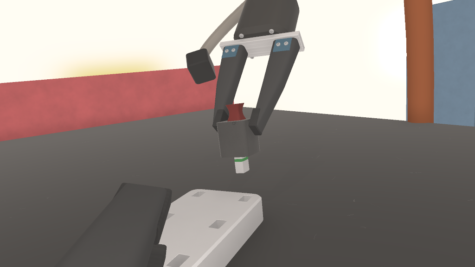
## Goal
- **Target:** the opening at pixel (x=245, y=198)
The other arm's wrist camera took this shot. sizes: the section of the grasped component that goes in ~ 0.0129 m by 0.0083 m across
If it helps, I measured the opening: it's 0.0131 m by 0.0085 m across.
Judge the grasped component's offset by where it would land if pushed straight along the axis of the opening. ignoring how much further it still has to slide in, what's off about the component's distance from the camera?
it's too far
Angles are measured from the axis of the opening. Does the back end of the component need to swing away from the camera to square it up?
No
